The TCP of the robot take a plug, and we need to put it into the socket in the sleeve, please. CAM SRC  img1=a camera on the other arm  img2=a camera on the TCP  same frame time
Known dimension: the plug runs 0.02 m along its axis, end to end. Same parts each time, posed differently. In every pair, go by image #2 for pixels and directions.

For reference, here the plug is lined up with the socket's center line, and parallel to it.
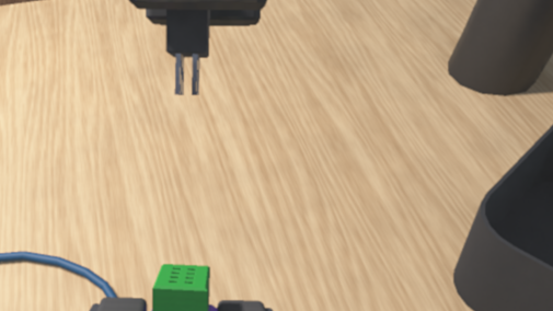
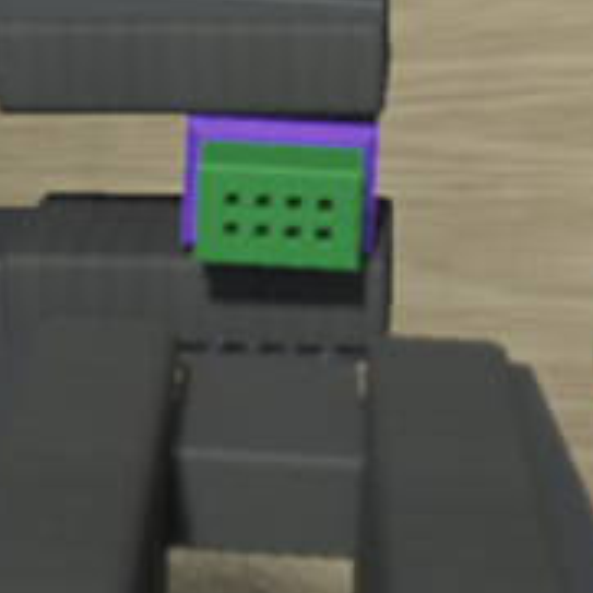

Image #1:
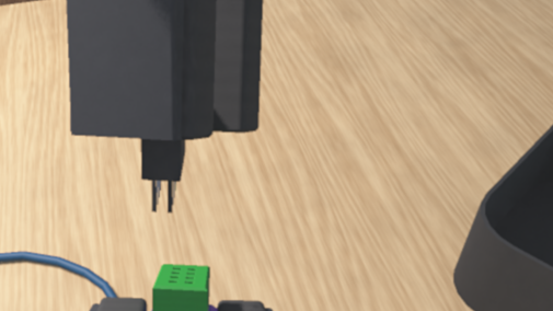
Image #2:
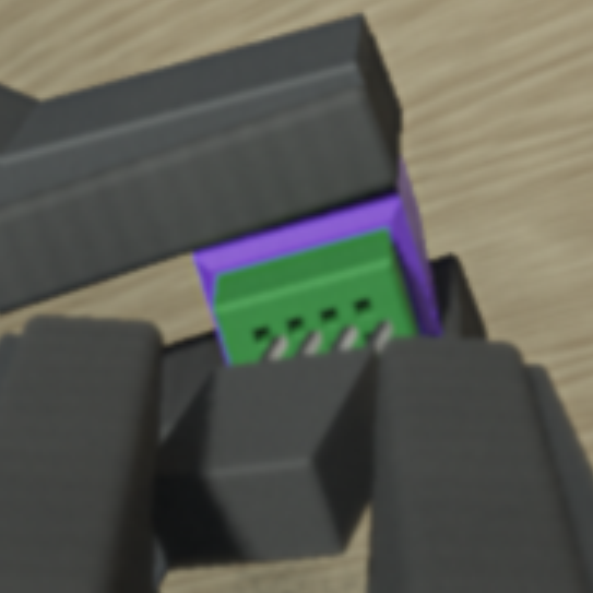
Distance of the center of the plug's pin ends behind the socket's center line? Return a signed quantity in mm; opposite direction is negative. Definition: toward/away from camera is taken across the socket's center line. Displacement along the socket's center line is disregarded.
-4

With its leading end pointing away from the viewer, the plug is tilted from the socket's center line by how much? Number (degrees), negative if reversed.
-6

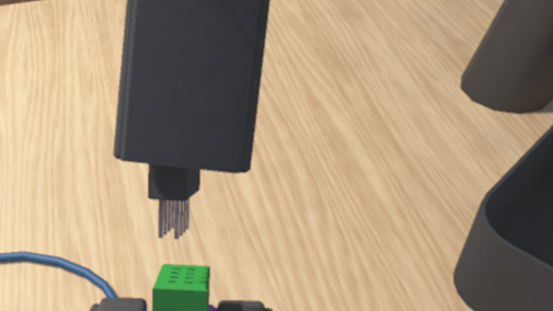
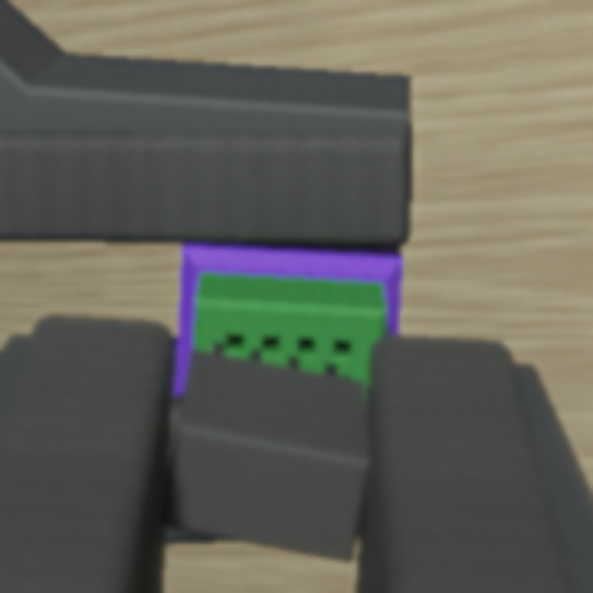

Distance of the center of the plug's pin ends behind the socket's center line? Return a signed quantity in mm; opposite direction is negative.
-2

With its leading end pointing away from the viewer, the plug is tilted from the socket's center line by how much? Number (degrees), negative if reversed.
0

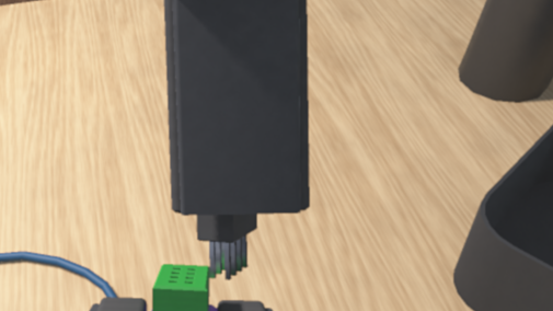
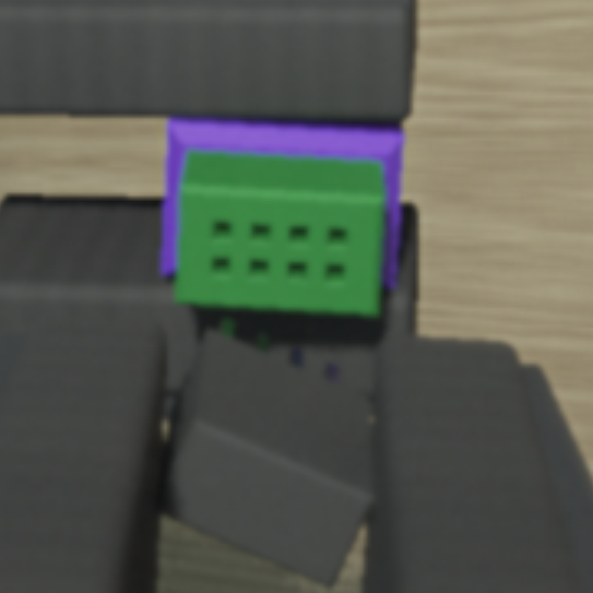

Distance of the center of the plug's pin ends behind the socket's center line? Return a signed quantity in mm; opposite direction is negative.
+8

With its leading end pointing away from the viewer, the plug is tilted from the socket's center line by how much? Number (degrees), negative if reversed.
+3

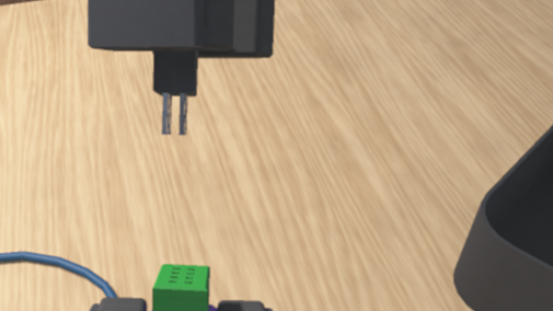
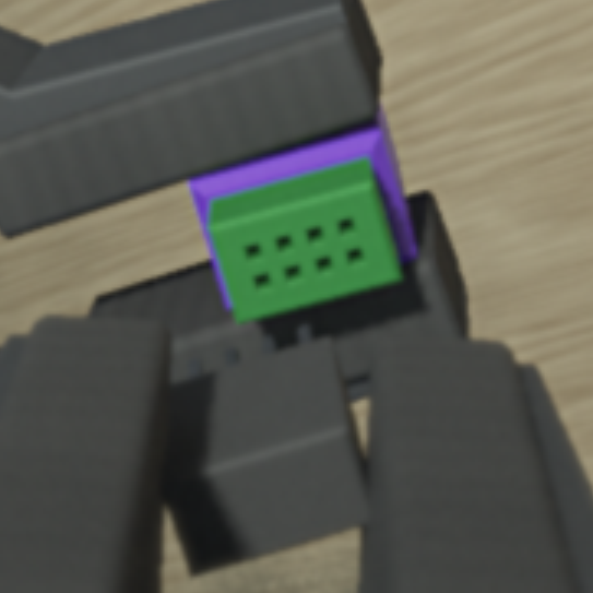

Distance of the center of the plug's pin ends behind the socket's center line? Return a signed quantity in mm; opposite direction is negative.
-1

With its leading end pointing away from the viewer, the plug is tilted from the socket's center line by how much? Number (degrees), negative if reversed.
+1

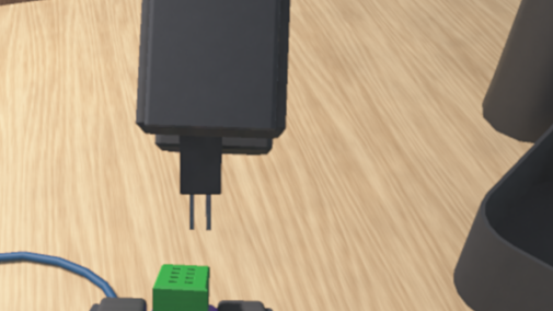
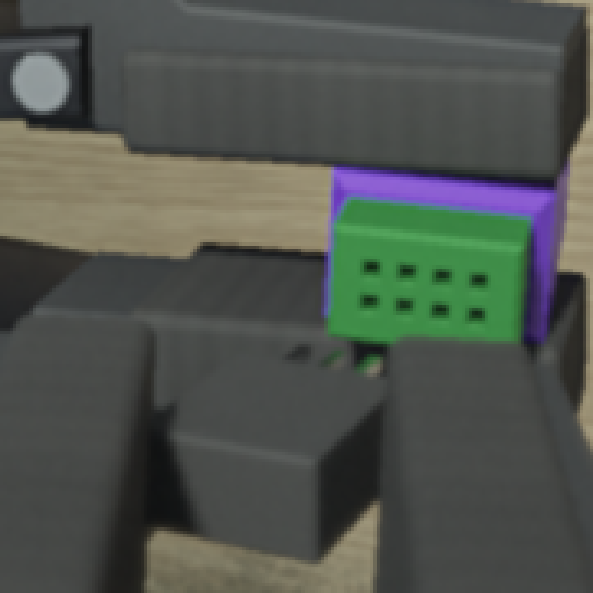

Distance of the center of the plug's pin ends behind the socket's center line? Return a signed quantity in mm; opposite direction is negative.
+3
